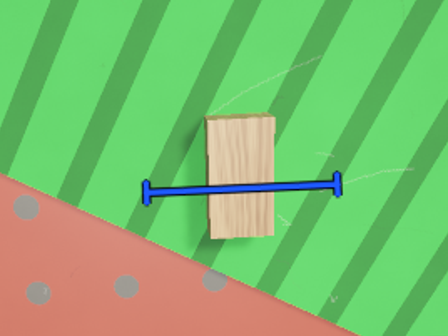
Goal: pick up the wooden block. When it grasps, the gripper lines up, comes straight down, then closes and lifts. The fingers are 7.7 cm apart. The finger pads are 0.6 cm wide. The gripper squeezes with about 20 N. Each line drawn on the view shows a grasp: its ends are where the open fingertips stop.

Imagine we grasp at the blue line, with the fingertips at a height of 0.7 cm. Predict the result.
It's held firmly, and lifts cleanly.
